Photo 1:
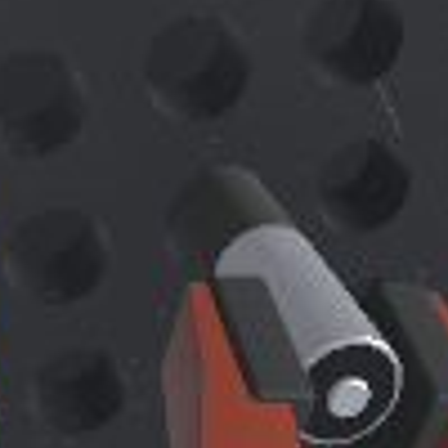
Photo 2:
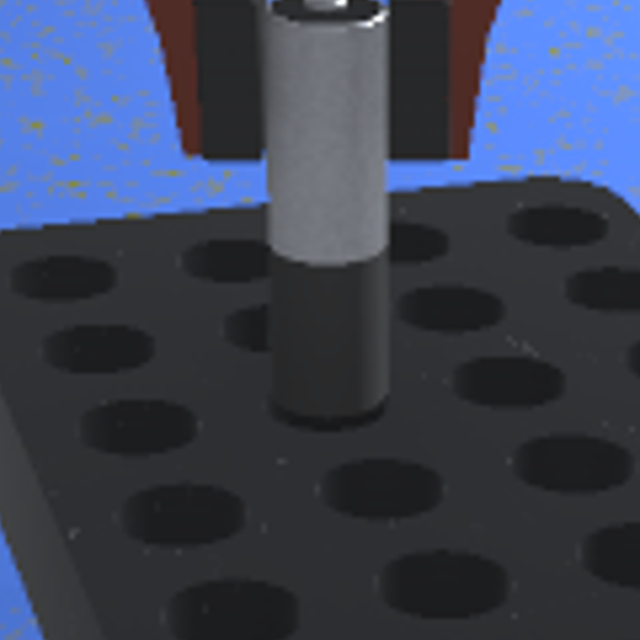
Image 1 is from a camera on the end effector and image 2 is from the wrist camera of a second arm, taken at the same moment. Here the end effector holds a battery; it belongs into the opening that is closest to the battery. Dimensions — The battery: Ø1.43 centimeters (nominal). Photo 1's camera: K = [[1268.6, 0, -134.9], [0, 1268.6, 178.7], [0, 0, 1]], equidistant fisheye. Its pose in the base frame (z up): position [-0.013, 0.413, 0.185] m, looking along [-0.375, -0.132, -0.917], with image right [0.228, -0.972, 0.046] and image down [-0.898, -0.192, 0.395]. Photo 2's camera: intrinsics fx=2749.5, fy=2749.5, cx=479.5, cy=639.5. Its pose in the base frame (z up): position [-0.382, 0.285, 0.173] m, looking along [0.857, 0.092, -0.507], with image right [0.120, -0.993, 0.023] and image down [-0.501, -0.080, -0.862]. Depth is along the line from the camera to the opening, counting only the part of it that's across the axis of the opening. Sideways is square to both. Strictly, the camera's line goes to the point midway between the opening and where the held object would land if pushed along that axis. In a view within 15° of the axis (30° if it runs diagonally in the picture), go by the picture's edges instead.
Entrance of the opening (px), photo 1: [214, 221]
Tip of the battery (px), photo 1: [219, 209]
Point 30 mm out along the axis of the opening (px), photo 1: [282, 323]
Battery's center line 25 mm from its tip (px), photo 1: [275, 289]
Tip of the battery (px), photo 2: [328, 395]
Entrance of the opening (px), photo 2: [326, 403]
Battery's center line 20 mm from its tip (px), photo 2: [327, 246]
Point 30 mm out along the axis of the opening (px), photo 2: [325, 176]
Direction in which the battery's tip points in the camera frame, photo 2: [-0.02, 0.86, 0.51]
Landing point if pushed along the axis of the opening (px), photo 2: [328, 396]
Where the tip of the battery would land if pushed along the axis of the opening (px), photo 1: [219, 208]
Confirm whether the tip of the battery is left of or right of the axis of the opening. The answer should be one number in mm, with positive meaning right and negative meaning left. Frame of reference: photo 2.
0.3
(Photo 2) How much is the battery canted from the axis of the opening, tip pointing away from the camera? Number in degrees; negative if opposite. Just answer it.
0
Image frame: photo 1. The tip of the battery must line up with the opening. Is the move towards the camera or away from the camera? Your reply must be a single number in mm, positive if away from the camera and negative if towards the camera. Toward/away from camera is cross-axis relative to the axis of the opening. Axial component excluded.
1.4
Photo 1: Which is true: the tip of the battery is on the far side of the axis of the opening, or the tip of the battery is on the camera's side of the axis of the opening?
Camera's side
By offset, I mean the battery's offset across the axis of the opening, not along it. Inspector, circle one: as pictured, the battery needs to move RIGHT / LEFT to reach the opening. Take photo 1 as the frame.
Left
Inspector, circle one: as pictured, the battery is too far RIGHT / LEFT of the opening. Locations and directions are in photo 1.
Right
